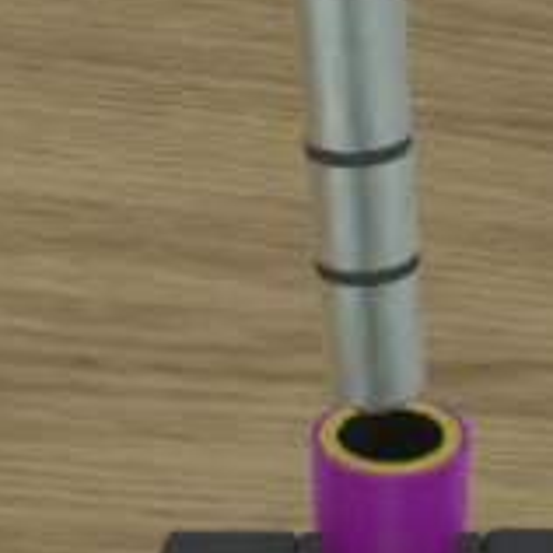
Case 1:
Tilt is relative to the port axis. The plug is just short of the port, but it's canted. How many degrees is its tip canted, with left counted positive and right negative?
-4°
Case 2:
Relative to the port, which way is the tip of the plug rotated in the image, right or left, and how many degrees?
Right, 4 degrees
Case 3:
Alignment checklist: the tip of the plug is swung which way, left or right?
right
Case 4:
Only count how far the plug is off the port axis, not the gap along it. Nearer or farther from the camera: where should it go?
farther
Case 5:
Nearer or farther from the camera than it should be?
nearer
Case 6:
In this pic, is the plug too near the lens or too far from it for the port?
Too near
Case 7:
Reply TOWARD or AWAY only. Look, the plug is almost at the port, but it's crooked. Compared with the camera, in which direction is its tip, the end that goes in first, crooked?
TOWARD
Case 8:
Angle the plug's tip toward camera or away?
away
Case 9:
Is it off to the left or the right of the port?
left
